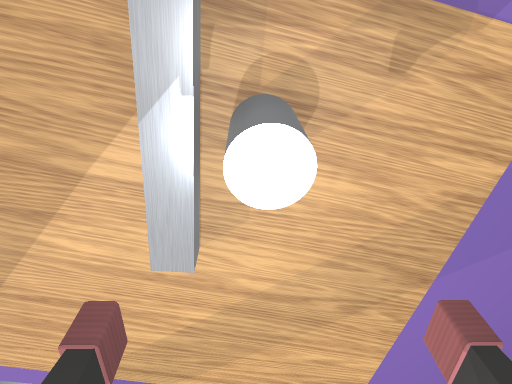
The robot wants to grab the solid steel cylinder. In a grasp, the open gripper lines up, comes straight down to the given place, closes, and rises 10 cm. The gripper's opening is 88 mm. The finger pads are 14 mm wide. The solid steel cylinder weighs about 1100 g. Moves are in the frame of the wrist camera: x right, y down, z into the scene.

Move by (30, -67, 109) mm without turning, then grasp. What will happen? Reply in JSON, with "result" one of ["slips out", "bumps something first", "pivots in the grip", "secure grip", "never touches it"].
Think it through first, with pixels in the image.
Open fingertips: (244, 143) and (384, 145)
Their height above the table: 35 mm
Way in: a finger hits the solid steel cylinder at (226, 179).
Answer: {"result": "bumps something first"}

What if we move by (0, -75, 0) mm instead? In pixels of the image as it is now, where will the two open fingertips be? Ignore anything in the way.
(124, 58) and (428, 65)

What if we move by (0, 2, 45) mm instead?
(167, 283) and (372, 282)
